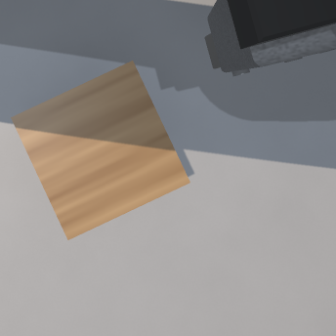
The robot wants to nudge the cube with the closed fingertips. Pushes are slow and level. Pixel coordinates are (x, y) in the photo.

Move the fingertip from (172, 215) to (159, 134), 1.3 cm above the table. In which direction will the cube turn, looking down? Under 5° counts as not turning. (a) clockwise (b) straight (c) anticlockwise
c
